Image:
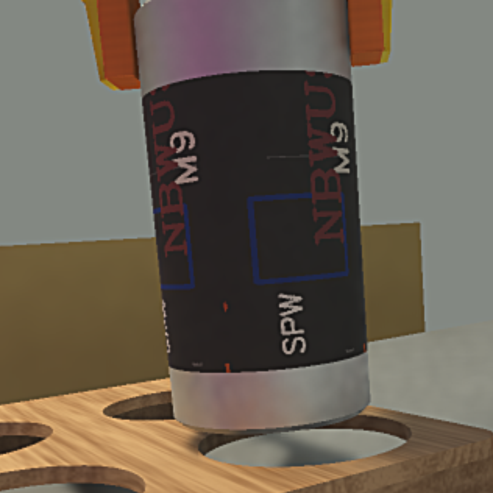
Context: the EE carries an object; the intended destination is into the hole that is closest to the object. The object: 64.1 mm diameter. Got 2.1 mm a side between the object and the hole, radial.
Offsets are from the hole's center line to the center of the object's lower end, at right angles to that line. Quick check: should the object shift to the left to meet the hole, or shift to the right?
It should shift to the right.
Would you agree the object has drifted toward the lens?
No
